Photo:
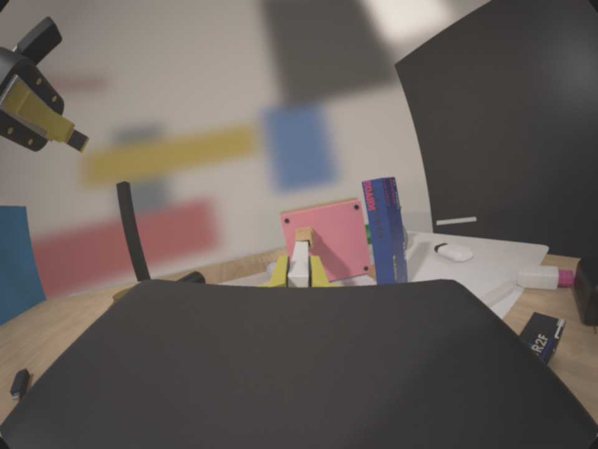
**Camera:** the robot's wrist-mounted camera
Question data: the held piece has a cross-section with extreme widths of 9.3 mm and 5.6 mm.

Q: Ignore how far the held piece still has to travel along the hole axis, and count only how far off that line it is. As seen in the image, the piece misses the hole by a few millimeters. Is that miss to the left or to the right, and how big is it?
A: To the left, 2 mm

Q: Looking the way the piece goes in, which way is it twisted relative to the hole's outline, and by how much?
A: Clockwise, 12°

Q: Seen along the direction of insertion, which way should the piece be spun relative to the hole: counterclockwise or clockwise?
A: It should be spun counterclockwise.
